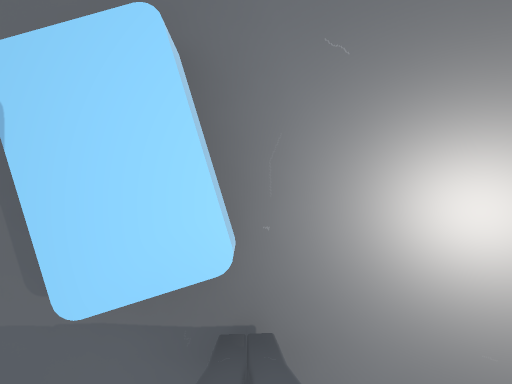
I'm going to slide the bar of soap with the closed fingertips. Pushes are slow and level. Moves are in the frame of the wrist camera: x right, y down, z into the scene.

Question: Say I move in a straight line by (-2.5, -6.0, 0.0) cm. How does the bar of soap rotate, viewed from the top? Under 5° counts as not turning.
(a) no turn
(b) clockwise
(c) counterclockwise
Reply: c

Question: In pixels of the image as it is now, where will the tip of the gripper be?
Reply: (173, 192)

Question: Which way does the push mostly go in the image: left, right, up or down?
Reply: up

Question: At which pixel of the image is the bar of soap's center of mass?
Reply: (122, 163)

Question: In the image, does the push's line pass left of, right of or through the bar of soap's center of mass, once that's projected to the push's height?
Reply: Right of it

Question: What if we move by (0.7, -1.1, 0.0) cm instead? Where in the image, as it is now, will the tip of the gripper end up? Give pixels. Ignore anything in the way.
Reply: (268, 332)

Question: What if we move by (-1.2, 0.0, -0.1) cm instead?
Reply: (211, 366)

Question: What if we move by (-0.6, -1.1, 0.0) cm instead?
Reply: (229, 332)

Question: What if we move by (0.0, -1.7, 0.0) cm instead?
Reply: (247, 315)
